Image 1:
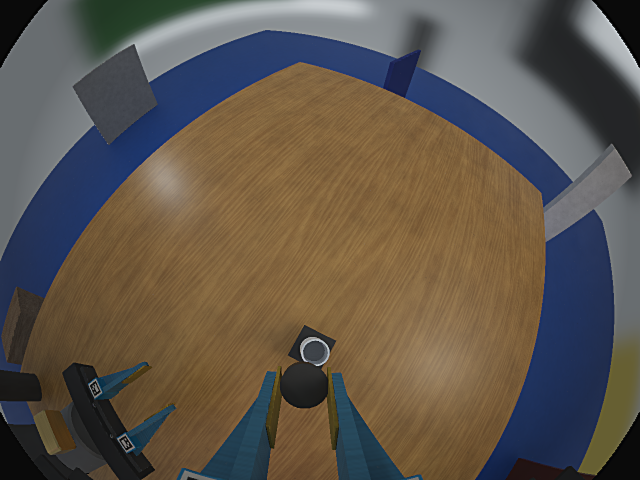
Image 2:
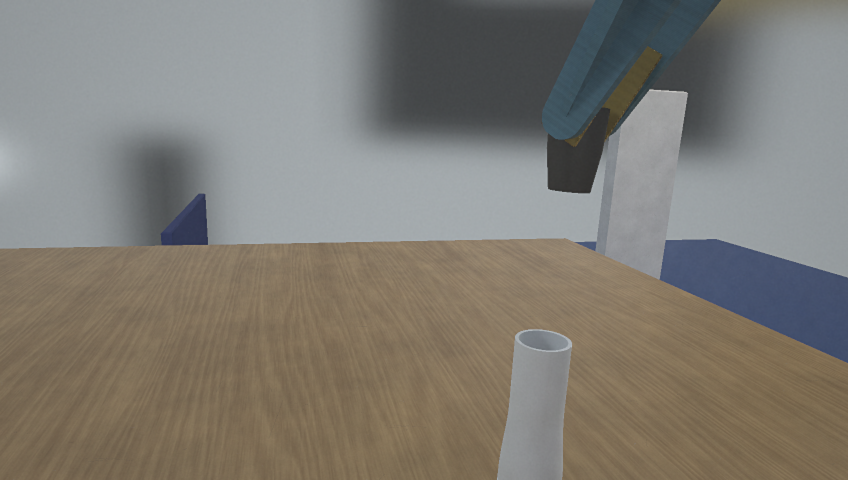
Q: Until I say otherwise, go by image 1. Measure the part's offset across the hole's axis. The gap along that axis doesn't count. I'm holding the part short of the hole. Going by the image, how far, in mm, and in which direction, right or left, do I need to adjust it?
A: 10.2 mm, right

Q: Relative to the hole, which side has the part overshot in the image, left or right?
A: Left

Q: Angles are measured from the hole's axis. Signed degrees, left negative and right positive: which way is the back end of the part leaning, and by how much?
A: +3°

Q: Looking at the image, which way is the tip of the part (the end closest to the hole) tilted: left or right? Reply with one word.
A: left

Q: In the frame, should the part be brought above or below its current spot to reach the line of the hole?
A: Above
